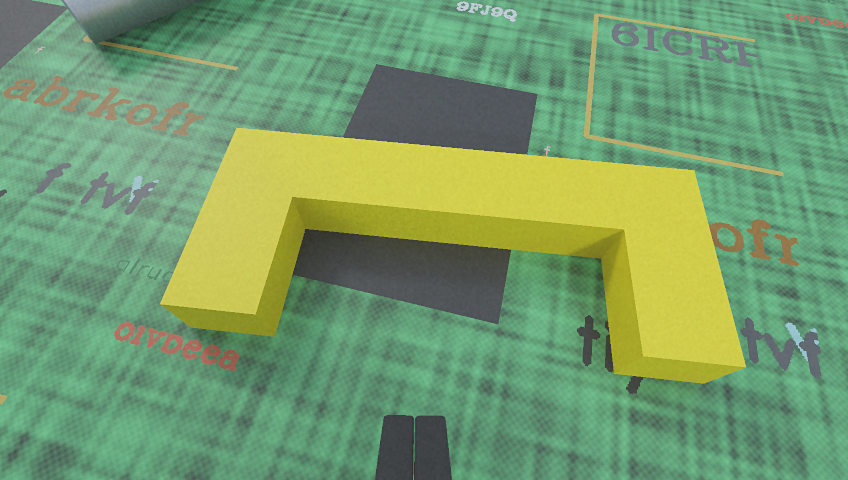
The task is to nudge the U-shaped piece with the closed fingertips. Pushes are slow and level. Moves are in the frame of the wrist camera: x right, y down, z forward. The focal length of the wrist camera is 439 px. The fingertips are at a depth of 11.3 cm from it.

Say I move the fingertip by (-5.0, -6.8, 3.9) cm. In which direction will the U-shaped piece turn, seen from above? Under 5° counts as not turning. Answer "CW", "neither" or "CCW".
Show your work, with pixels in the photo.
The push goes from (414, 447) to (270, 196).
In the photo, it goes mostly up.
The center of mass is at (454, 223).
The push's line passes left of the center of mass.
Pushing up, left of the center of mass, turns it clockwise.
Answer: CW

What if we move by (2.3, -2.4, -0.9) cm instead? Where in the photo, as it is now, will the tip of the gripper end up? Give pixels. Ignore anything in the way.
(509, 363)

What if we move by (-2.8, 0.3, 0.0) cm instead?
(304, 459)
